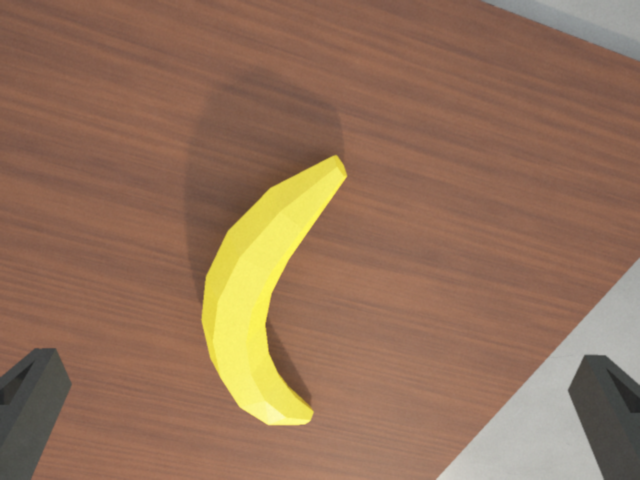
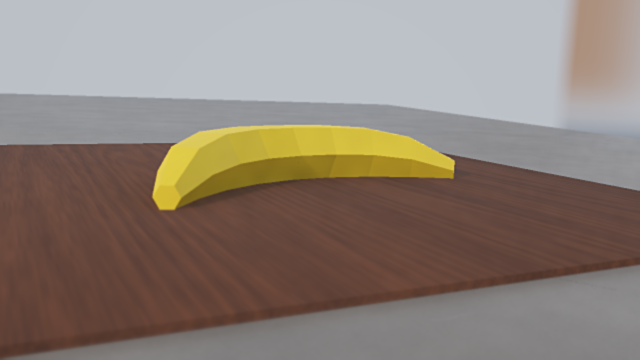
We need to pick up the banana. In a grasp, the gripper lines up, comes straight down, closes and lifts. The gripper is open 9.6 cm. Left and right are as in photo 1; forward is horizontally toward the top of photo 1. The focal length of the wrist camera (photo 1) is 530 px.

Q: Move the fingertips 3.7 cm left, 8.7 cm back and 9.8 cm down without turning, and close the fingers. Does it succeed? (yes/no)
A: yes

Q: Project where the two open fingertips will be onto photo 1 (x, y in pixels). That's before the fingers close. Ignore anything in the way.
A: (127, 314) and (347, 317)

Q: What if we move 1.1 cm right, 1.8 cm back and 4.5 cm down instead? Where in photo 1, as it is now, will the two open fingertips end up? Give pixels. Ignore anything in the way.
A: (187, 279) and (535, 283)

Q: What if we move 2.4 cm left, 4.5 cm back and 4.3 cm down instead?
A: (84, 347) and (399, 351)

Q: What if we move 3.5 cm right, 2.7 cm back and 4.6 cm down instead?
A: (276, 299) and (610, 303)

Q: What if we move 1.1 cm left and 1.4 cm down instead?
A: (40, 311) and (499, 317)

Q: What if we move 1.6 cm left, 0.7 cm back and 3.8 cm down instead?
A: (69, 262) and (448, 267)
